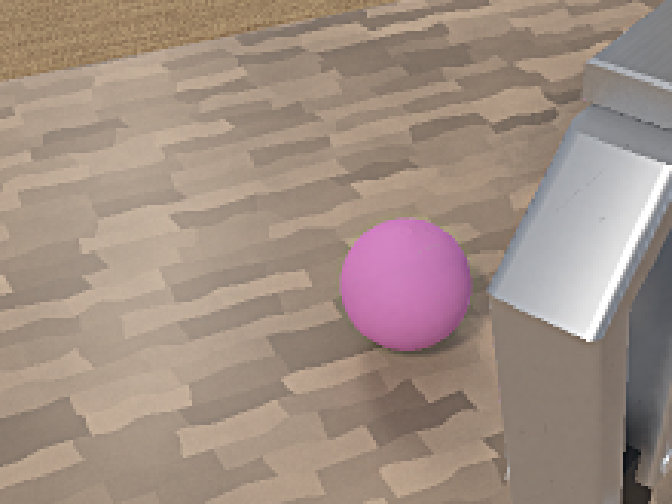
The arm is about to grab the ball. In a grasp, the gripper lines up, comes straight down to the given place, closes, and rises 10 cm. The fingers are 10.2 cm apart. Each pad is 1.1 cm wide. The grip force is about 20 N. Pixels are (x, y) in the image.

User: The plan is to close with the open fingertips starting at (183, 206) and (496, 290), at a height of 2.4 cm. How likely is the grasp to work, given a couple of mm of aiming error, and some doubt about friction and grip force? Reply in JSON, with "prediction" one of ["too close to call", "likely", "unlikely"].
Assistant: {"prediction": "too close to call"}
